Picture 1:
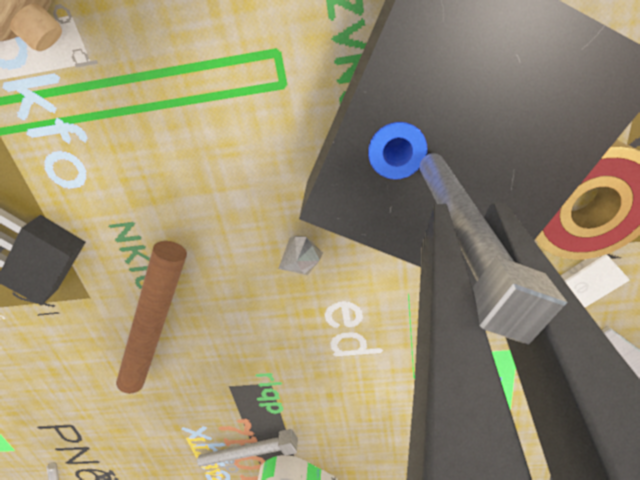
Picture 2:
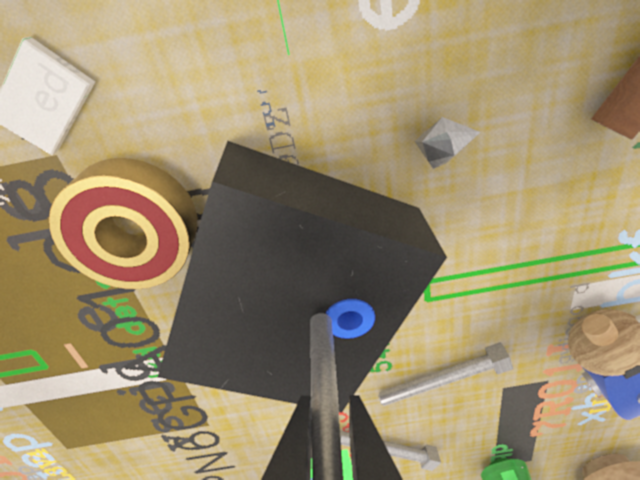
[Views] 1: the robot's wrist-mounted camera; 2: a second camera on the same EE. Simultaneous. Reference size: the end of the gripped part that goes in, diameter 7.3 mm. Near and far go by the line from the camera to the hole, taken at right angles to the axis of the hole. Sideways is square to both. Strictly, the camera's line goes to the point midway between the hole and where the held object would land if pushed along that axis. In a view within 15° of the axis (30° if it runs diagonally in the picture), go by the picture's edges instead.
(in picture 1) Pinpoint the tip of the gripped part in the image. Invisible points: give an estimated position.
[431, 164]

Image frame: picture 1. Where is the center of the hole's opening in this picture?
[397, 152]

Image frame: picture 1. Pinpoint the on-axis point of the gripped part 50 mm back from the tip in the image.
[484, 253]

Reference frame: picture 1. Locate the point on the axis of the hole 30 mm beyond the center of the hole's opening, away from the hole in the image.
[411, 191]

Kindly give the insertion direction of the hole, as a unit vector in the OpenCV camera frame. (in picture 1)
[0.05, -0.51, 0.86]

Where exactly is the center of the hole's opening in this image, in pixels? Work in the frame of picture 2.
[349, 320]

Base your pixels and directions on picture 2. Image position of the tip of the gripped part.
[321, 319]

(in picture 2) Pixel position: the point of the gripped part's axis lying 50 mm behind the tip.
[327, 463]

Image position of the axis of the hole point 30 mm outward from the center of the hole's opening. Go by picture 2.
[363, 393]

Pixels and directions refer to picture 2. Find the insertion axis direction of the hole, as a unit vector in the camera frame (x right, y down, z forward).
[-0.06, -0.55, 0.83]

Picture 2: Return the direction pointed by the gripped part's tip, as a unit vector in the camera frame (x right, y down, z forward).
[-0.03, -0.53, 0.85]

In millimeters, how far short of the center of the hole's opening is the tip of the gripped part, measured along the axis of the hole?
1.7 mm

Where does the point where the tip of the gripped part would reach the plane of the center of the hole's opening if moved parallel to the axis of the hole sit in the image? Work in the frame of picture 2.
[320, 316]

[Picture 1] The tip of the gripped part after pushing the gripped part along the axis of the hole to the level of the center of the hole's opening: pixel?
[430, 162]

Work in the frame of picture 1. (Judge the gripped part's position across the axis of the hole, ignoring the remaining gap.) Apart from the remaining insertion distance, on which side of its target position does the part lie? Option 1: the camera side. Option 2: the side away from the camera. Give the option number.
2

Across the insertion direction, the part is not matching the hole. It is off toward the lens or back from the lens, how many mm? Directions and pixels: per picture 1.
Back from the lens, 7.5 mm.

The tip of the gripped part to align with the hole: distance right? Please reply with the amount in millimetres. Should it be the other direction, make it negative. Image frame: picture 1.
-7.5

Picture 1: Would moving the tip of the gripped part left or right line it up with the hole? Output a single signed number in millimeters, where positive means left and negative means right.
7.5

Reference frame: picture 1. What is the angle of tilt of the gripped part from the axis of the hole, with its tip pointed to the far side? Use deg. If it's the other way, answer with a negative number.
-2

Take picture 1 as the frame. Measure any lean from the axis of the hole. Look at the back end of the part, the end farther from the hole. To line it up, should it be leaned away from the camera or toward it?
Toward it

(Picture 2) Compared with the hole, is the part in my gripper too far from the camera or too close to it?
It's too close to the camera.

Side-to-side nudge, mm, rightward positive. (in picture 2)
9.8 mm
